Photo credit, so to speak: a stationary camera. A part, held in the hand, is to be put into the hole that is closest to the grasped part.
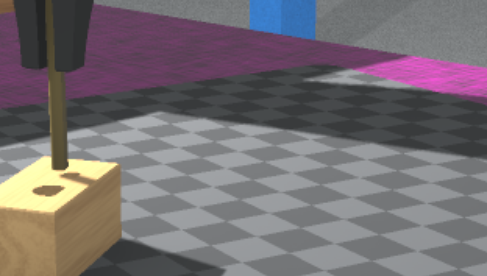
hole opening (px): (71, 175)
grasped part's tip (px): (61, 168)
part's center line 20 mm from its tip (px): (59, 116)
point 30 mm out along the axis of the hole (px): (70, 97)
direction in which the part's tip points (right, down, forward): [0.06, 0.97, 0.23]
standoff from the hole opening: 2 mm
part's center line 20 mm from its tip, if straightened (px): (60, 116)
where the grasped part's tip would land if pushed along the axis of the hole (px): (61, 174)
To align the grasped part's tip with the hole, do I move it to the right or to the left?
right
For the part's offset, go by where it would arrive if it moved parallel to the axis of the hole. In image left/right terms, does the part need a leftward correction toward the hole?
No
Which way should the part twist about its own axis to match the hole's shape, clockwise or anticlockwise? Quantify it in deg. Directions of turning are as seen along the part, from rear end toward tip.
Can't tell exactly from this view: somewhere between 40° clockwise and 2° clockwise. A closer look or another angle would help.
